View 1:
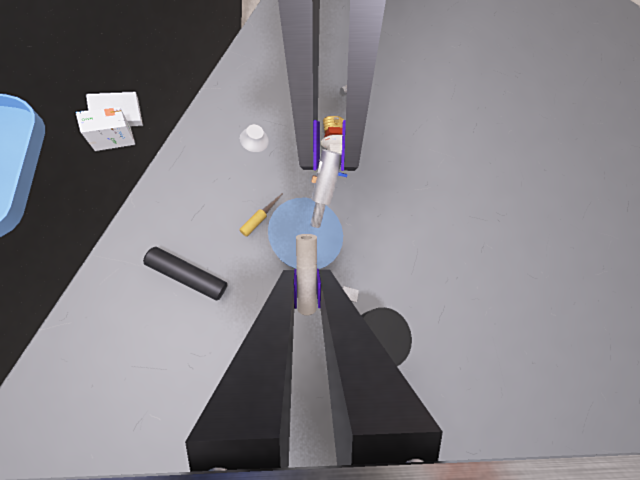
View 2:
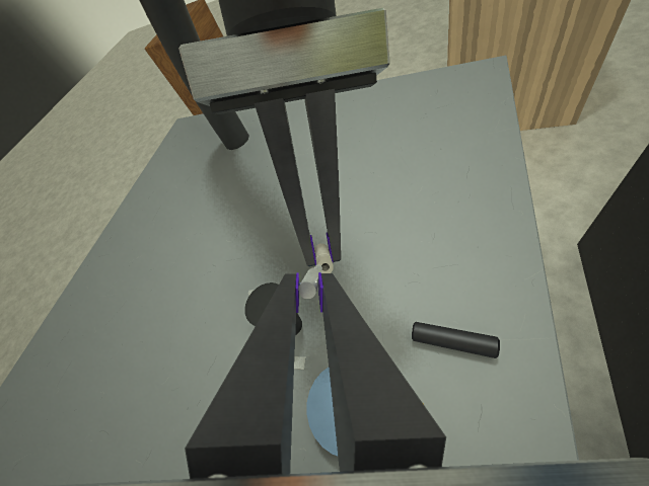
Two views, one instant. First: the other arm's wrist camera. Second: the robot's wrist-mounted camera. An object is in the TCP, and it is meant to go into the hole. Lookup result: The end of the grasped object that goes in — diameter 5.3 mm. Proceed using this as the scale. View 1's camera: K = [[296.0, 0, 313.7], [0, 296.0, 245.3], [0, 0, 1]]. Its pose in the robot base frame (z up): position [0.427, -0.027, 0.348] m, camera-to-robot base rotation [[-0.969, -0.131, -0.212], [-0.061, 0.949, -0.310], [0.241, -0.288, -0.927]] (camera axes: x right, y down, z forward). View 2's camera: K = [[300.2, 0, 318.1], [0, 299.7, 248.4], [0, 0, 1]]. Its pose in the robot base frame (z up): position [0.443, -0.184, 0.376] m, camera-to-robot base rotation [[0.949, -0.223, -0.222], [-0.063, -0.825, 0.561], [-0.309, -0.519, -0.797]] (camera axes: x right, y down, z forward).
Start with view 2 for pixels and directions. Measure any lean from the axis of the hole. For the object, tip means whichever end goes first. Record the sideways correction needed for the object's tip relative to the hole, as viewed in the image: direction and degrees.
Left, 12.4°

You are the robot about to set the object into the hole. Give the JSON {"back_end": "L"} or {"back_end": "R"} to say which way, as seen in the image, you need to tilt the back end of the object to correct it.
{"back_end": "R"}

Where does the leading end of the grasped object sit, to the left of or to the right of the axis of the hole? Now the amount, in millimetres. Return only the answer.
left, 4.6 mm

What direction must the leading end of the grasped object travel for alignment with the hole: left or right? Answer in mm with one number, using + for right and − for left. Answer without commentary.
4.6

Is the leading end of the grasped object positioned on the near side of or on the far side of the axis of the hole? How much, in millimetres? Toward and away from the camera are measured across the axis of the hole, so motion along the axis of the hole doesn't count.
near side, 2.7 mm
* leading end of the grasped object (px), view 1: [315, 225]
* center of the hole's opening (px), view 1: [306, 237]
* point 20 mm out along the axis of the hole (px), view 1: [306, 199]
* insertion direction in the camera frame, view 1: [0.00, 0.93, 0.38]
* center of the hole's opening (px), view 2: [325, 267]
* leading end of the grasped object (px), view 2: [318, 268]
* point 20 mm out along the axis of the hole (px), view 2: [327, 277]
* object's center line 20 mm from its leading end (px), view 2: [312, 279]
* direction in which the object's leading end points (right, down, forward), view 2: [0.17, -0.27, 0.95]
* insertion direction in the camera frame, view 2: [-0.05, -0.27, 0.96]
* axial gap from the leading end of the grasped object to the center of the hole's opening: 7.2 mm
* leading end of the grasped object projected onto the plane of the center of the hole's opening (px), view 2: [318, 264]
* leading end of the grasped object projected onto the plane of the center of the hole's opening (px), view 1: [315, 239]

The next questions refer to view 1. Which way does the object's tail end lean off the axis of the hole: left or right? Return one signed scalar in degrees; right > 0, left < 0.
12.4

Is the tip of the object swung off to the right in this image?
No.

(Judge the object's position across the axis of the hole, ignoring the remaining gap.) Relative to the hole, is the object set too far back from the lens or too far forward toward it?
Too far forward toward the lens, 2.6 mm.

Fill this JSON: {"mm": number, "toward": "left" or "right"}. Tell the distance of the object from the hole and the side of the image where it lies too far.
{"mm": 4.6, "toward": "right"}

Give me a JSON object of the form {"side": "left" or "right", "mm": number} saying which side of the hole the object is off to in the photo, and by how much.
{"side": "right", "mm": 4.6}
